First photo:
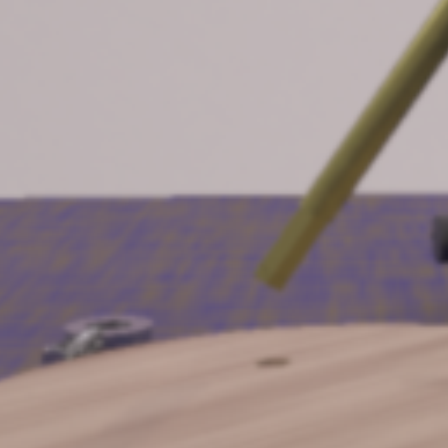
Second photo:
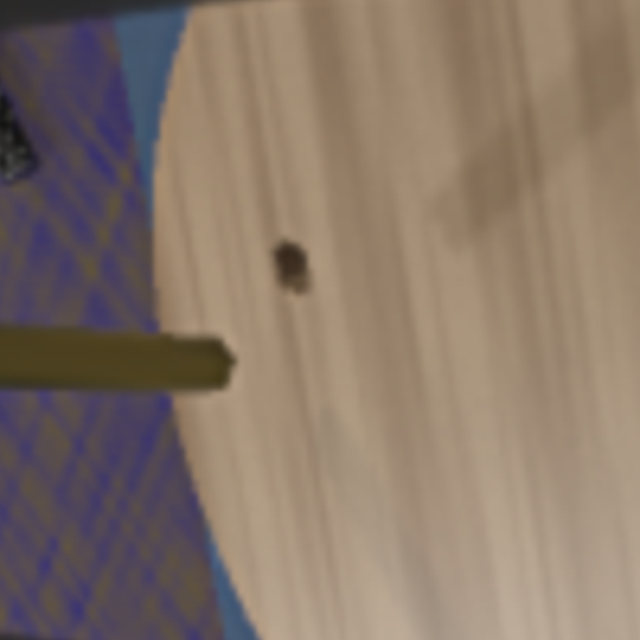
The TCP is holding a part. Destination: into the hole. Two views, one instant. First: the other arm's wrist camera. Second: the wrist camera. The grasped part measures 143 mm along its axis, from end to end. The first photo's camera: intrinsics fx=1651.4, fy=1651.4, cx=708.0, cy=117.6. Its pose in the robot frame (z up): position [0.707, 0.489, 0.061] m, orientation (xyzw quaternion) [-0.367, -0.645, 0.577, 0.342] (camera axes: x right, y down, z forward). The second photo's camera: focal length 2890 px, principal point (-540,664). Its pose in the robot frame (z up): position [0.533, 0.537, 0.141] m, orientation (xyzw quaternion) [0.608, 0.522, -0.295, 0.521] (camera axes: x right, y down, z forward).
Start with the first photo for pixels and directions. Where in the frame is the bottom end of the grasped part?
(268,281)
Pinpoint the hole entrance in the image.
(273,362)
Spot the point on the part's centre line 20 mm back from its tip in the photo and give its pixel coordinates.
(364,143)
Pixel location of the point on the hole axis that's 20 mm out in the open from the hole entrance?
(272,198)
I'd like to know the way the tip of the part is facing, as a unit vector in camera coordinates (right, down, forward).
[-0.58, 0.81, 0.09]
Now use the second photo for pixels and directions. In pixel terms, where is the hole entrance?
(290,268)
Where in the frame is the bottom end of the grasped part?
(211,366)
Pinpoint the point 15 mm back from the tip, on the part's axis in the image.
(112,361)
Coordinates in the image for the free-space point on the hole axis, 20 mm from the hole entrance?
(70,345)
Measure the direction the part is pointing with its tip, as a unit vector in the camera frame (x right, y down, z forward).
[0.66, -0.06, 0.75]
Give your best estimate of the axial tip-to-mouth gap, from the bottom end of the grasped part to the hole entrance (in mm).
11.1
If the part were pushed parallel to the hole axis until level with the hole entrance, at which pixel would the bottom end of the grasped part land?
(332,322)
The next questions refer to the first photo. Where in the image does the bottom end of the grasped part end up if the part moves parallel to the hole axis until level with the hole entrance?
(269,374)
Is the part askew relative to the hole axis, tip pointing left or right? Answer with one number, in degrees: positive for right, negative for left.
-33
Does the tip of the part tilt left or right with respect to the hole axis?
Left
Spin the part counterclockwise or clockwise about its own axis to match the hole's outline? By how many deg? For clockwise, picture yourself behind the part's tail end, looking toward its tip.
Hard to tell from this view: probably between 0° and 30° counterclockwise. I'd look again from closer, or from another side.
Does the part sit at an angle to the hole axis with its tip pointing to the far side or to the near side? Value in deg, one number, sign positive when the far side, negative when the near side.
11
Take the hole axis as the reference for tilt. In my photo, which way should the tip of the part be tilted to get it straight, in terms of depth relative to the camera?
Toward the camera
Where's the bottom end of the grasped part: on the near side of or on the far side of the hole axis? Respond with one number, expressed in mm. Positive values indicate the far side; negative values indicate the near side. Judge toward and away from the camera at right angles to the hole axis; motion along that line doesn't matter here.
-5.7
